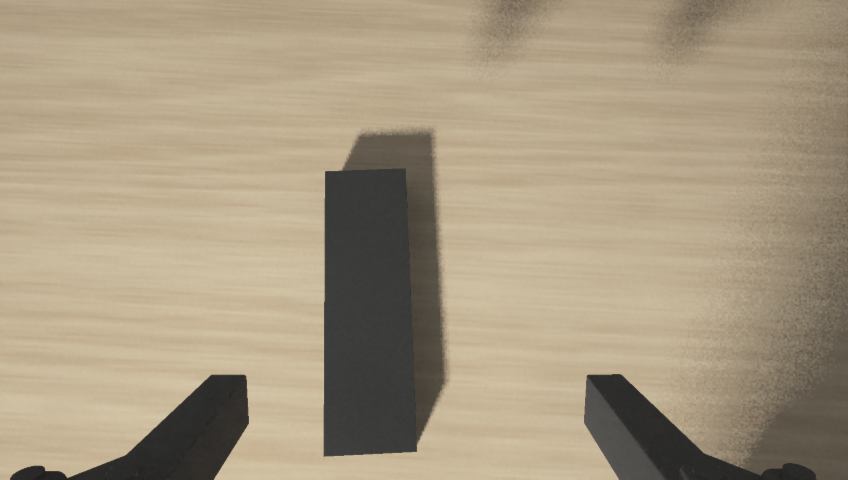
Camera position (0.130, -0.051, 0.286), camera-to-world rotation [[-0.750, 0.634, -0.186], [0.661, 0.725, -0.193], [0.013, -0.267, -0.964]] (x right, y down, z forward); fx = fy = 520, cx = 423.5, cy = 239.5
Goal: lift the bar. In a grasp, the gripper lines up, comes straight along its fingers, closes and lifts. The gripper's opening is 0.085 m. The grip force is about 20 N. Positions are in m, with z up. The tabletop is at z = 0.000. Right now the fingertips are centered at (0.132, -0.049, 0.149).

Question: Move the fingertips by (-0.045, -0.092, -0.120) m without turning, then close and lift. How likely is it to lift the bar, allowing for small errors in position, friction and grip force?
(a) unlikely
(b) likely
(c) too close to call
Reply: c
